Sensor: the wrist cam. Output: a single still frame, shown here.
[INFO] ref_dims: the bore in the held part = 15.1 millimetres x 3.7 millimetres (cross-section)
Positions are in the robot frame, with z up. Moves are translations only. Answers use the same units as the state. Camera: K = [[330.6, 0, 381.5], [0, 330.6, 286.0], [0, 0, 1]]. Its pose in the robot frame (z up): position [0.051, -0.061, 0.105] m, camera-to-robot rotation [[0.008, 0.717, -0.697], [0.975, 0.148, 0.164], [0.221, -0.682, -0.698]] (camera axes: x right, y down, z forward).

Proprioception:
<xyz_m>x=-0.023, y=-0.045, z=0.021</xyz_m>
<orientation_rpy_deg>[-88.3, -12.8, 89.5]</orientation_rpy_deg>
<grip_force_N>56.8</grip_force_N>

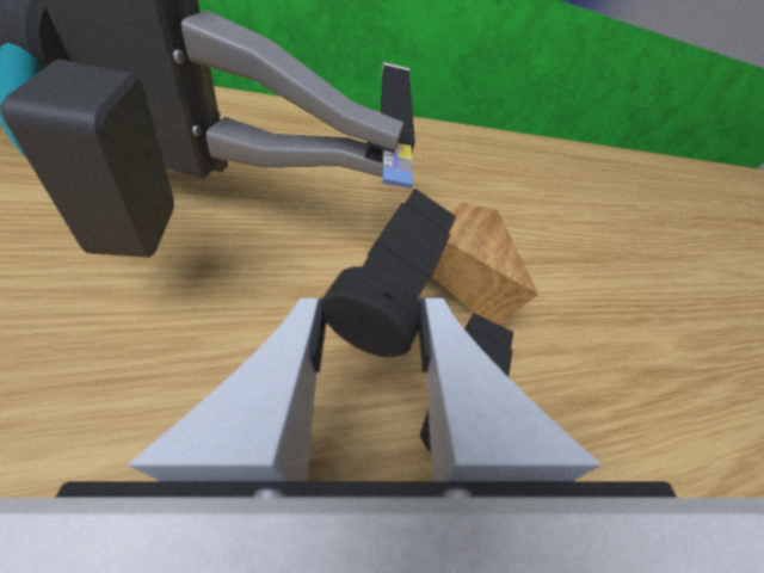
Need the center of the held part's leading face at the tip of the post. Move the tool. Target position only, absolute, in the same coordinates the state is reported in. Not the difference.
x=-0.035, y=-0.060, z=0.024
